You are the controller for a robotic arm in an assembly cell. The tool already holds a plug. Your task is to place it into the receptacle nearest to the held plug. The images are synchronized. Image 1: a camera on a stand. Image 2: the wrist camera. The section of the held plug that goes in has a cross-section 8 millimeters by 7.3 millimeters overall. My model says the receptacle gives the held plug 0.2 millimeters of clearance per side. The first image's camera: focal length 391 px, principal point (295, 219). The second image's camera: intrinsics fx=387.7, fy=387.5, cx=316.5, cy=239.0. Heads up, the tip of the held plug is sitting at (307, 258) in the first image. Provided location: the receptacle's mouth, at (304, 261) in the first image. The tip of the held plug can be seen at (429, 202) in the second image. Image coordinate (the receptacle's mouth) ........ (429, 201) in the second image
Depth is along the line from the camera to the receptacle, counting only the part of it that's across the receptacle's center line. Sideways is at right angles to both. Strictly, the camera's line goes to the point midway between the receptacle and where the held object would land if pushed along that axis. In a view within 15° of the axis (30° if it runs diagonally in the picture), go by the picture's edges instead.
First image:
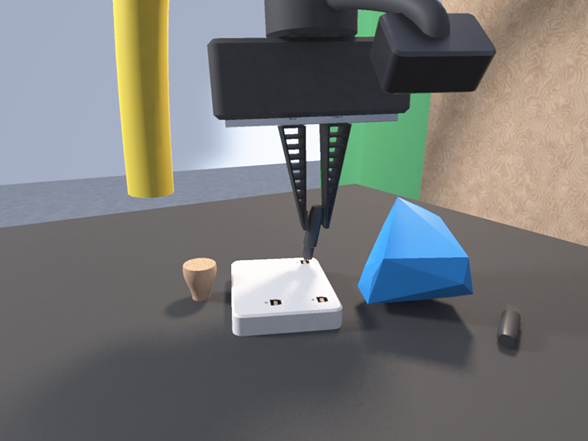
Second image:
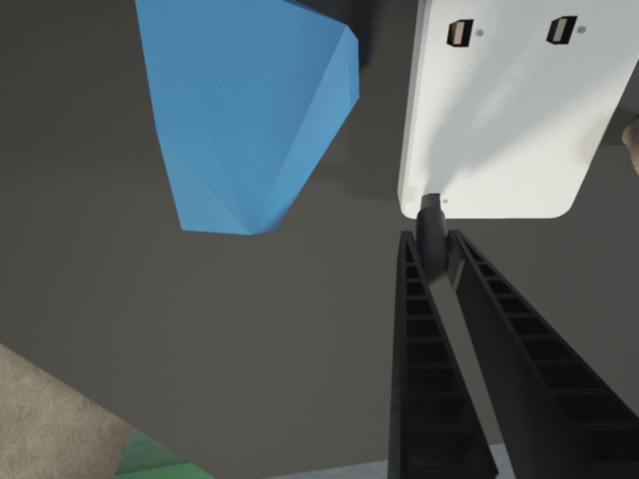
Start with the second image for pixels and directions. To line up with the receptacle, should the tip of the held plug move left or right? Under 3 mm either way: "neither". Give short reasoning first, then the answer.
Tip at (429, 202), receptacle at (429, 201)
Gap along the axis ≈ 4.2 mm
Pushed straight in, it lands at (427, 196)
Its miss has a component of 0.6 px left
Scale that way ≈ 2.41 px/mm
Offset = 0.6 / 2.41 = 0.2 mm
Final answer: neither

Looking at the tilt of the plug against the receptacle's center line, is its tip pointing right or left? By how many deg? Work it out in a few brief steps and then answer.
Tip at (429, 202)
30 mm back along its center line: (431, 246)
If it were straight, that would be at (444, 248)
The difference has a component of 12.0 px left
At about 2.86 px/mm, that's 12.0 / 2.86 = 4.2 mm
Its rear end leans asin(4.2 / 30) = 8° that way, so its tip points right
Final answer: Right, 8°

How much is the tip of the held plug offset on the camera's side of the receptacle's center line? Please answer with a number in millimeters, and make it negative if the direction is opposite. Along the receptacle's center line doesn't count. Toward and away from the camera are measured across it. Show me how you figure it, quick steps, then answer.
The second image: tip at (429, 202), receptacle at (429, 201)
The first image: tip at (307, 258), receptacle at (304, 261)
Let g be the gap along the axis, d the offset away from the second image's camera, and s the offset to the right in the second image
s ≈ -0.2 mm
In the second image it looks 0.2 mm out along the axis: 0.59 g + 0.81 d = 0.2
In the first image it looks 3.0 mm out along the axis: 0.92 g + 0.33 d - 0.22 s = 3.0
Solving: g = 4.2 mm, d = -2.8 mm
Final answer: 2.8

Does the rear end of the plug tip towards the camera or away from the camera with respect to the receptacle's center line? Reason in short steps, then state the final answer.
Tip at (429, 202)
30 mm back along its center line: (431, 246)
If it were straight, that would be at (444, 248)
The difference has a component of 4.5 px towards the camera
At about 2.04 px/mm, that's 4.5 / 2.04 = 2.2 mm
Its rear end leans asin(2.2 / 30) = 4° that way, so its tip points away from the camera
Final answer: Towards

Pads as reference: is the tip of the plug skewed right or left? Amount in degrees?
Right, 12°
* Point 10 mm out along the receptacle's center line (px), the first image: (305, 250)
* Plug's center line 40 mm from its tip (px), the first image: (316, 213)
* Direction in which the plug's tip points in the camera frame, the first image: [-0.18, 0.94, 0.28]
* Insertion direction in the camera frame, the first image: [-0.02, 0.96, 0.29]
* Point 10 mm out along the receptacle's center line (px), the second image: (434, 214)
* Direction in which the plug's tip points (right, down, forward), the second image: [0.20, -0.61, 0.76]
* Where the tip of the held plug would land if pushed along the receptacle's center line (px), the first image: (306, 262)
